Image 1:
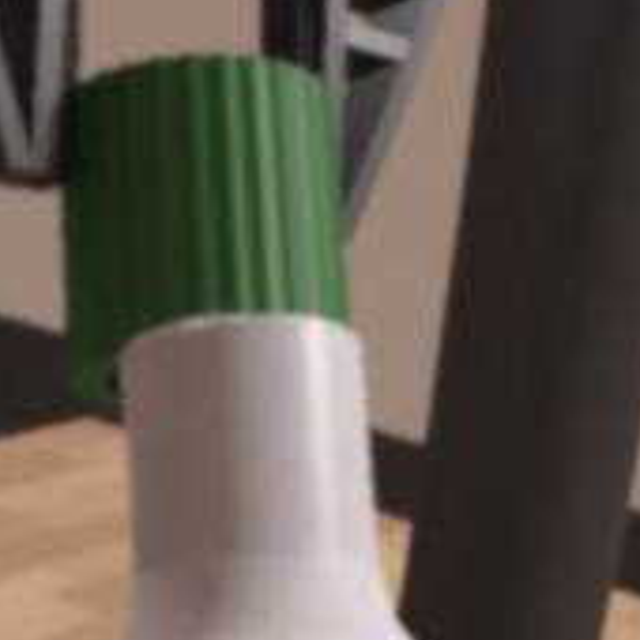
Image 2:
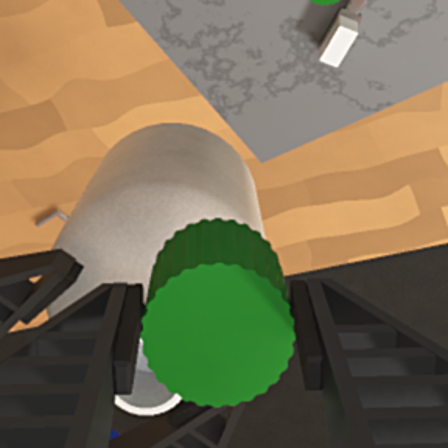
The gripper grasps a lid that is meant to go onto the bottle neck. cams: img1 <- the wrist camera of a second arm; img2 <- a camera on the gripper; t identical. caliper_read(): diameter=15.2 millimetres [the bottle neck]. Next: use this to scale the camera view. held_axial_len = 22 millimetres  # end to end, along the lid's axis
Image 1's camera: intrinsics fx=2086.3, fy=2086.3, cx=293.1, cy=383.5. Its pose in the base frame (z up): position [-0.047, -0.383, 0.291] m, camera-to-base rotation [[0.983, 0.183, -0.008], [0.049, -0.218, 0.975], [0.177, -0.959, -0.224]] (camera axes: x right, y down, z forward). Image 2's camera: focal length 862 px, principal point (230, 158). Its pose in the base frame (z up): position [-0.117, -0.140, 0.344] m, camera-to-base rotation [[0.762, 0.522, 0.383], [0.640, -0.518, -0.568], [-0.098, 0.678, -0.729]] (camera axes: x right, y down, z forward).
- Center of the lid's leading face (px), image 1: (210, 378)
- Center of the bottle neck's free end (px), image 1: (240, 348)
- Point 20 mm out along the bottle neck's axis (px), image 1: (221, 59)
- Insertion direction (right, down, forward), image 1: [0.07, 0.96, -0.26]
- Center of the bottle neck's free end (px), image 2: (145, 375)
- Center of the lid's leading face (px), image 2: (217, 280)
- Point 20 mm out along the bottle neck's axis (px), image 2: (135, 437)
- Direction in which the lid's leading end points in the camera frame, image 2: [-0.02, -0.22, 0.98]
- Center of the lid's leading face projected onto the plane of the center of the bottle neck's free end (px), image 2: (216, 272)
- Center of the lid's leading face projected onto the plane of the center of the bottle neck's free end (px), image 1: (214, 432)
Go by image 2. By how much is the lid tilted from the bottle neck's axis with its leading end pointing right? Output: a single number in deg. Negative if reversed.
0
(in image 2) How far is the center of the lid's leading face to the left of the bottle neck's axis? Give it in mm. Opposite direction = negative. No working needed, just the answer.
-11
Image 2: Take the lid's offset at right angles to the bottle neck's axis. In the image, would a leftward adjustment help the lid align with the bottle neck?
Yes
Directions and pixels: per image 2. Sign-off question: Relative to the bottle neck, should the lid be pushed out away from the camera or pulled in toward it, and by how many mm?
Out away from the camera, 20 mm
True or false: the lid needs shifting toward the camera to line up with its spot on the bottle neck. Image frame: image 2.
False
